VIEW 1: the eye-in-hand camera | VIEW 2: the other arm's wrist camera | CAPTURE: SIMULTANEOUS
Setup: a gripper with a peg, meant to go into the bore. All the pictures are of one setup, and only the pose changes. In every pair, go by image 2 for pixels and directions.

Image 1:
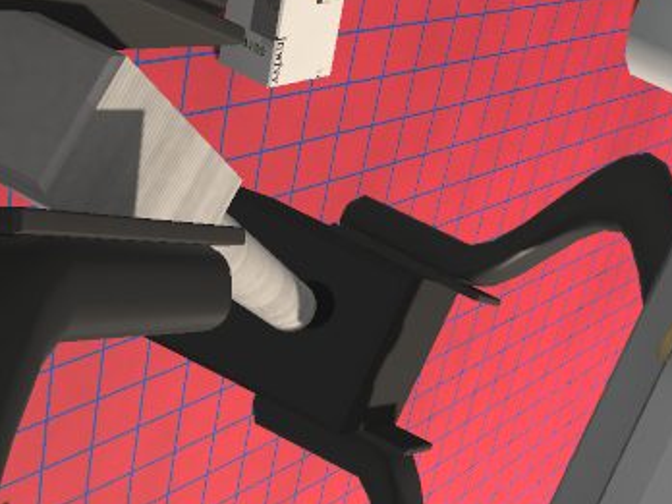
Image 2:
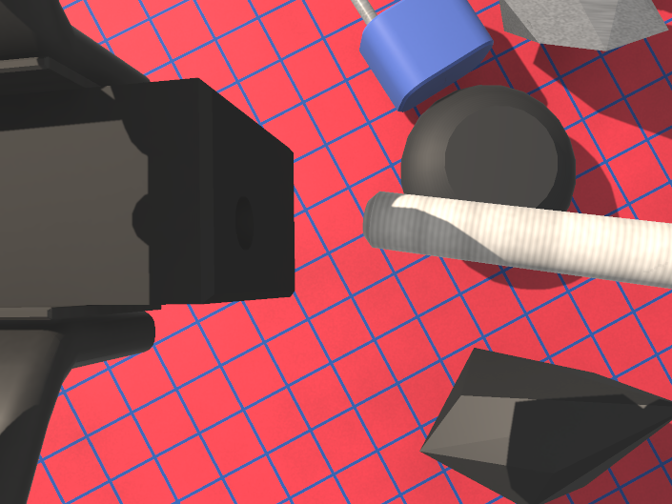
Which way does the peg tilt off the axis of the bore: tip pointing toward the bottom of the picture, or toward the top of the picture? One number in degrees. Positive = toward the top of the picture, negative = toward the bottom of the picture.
9
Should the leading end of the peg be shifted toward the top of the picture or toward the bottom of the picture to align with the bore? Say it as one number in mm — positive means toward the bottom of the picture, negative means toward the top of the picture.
0
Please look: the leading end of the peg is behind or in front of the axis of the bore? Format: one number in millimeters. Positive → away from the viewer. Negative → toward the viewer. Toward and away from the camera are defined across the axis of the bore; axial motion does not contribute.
-3
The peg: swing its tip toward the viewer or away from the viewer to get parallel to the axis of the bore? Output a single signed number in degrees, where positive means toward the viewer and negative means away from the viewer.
5
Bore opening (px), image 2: (244, 223)
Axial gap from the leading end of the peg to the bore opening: 14 mm

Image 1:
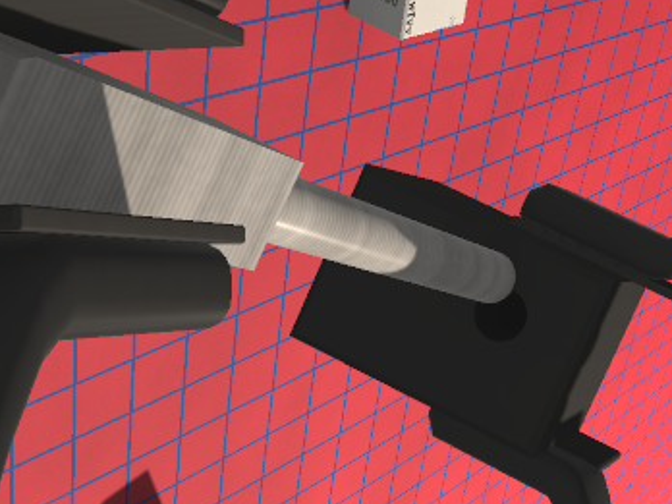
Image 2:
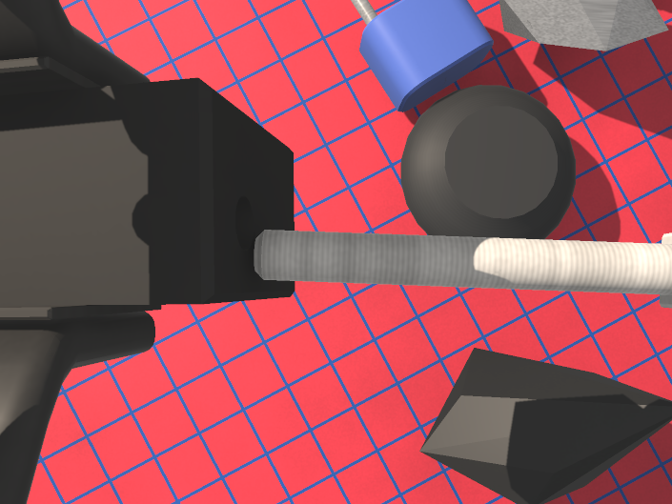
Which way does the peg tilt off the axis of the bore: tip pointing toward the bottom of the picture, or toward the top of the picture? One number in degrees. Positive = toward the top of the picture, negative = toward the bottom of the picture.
4
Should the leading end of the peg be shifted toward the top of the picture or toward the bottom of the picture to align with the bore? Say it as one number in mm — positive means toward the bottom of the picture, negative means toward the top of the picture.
-3
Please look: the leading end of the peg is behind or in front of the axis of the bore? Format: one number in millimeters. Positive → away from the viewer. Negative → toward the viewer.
2
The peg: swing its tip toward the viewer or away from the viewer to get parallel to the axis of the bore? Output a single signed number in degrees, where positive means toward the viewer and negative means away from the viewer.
-11
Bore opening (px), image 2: (244, 223)
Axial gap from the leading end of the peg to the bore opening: 1 mm

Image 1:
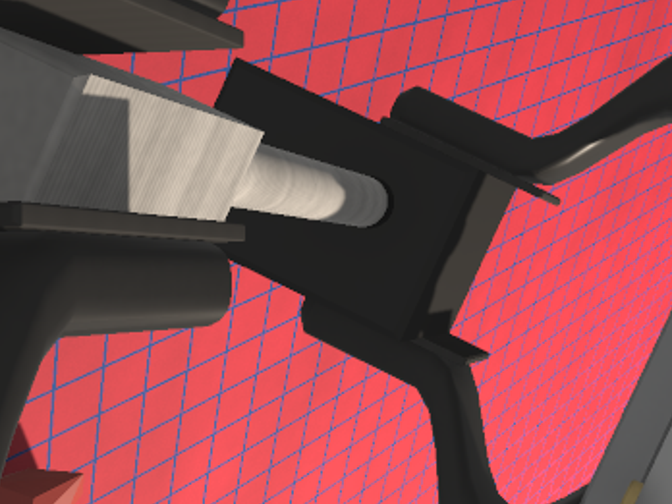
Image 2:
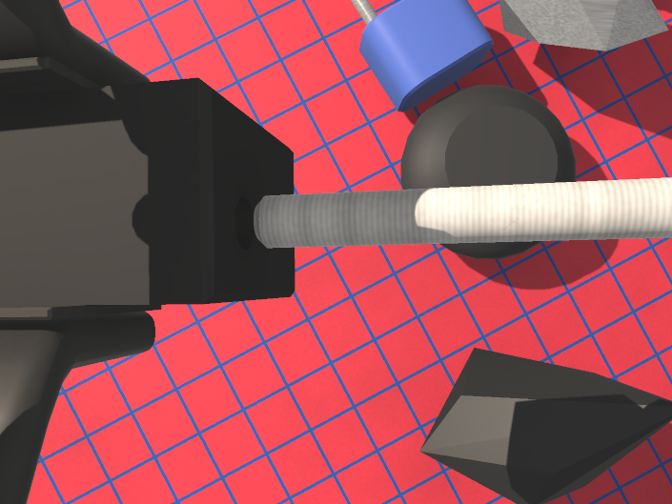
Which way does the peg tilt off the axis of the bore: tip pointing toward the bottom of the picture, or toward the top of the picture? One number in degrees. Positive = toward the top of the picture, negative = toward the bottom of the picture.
0
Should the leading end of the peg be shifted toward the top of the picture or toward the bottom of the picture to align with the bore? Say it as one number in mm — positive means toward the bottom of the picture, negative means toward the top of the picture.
0
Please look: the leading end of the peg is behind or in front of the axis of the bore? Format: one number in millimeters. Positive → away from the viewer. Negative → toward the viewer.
0
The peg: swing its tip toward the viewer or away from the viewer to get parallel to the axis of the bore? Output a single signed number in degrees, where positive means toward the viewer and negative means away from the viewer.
0
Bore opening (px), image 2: (244, 223)
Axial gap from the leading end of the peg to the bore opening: 2 mm

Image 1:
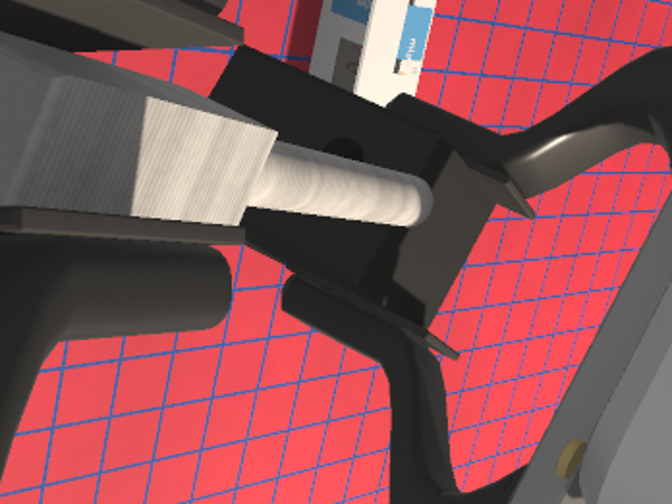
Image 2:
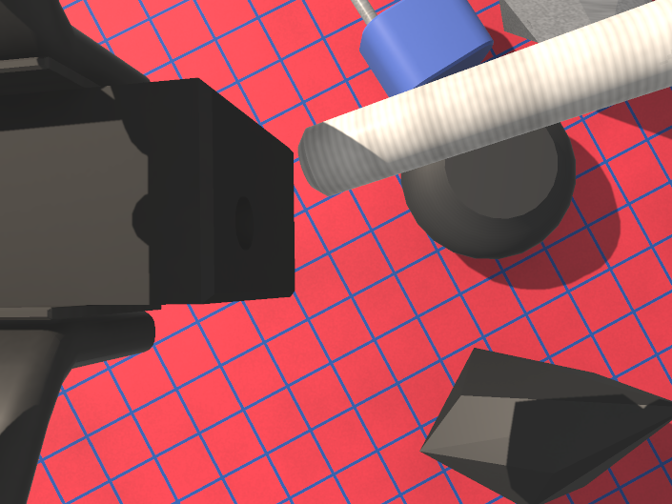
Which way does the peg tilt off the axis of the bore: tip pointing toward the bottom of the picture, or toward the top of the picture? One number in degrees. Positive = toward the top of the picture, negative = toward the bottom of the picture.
-15
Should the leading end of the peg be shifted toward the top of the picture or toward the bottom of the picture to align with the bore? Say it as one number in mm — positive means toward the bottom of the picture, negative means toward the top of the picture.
5
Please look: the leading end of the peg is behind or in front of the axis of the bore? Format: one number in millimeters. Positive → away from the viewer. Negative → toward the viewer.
-16
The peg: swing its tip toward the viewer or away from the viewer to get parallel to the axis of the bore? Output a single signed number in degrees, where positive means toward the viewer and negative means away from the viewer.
4
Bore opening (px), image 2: (244, 223)
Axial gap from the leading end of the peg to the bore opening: 11 mm

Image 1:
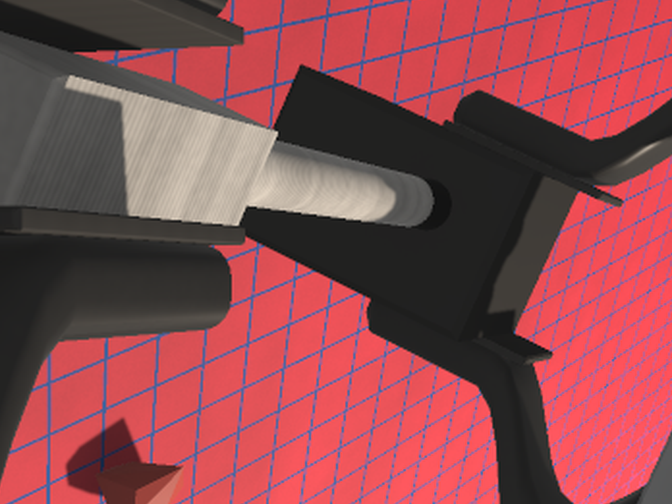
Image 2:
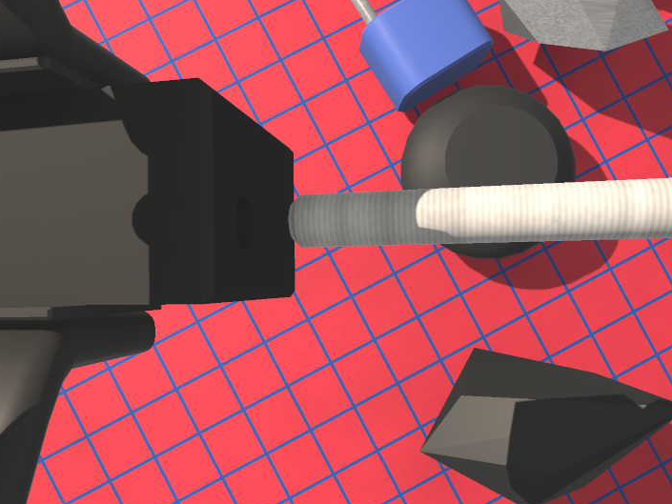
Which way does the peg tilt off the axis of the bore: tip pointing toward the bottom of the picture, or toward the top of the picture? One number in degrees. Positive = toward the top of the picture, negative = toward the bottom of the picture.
0
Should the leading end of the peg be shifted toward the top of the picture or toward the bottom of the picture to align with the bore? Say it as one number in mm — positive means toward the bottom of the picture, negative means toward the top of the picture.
0
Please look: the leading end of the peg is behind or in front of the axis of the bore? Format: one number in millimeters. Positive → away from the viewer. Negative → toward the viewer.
0
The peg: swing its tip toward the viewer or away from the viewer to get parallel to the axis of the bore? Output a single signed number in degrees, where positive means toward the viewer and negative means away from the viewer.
0
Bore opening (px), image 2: (244, 223)
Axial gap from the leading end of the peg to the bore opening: 5 mm
